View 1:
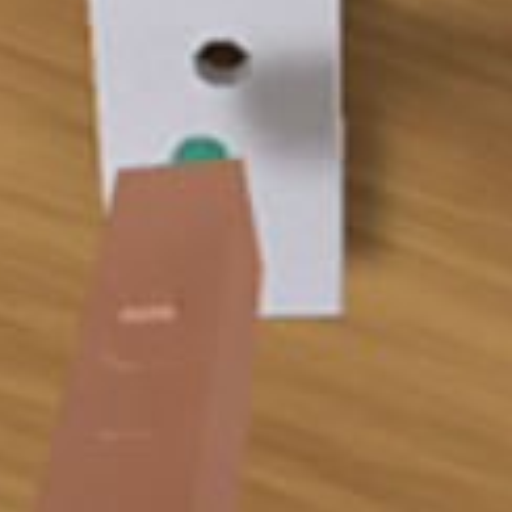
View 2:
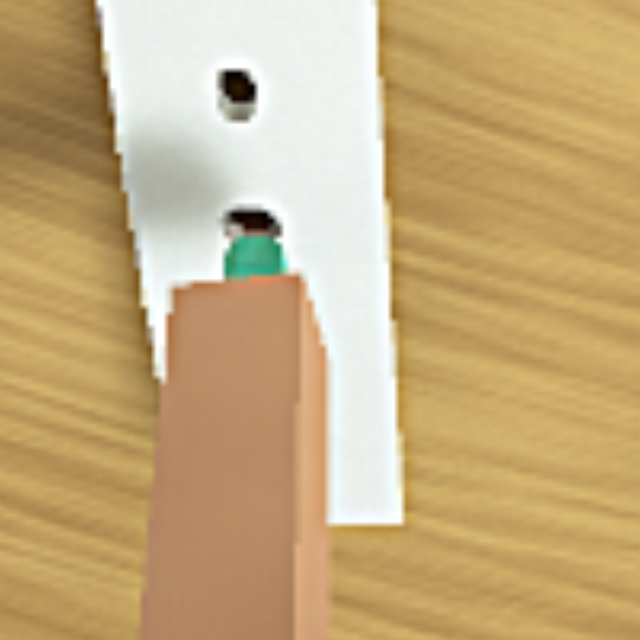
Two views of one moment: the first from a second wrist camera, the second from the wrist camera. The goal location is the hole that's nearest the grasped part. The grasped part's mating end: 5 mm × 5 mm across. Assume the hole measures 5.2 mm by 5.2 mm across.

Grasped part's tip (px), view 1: (201, 158)
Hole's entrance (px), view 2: (251, 228)
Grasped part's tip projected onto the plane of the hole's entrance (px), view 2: (262, 194)
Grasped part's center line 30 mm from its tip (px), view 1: (154, 426)

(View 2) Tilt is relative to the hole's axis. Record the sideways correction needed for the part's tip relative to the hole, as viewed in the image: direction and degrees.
Right, 2°
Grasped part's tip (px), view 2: (256, 255)
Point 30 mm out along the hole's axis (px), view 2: (223, 486)
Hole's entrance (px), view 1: (222, 63)

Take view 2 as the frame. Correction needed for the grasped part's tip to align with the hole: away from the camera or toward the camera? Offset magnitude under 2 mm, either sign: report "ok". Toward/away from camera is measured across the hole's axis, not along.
Away

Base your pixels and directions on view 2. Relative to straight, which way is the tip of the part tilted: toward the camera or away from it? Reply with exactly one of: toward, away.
toward
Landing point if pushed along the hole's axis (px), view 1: (209, 99)
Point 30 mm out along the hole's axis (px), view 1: (192, 315)
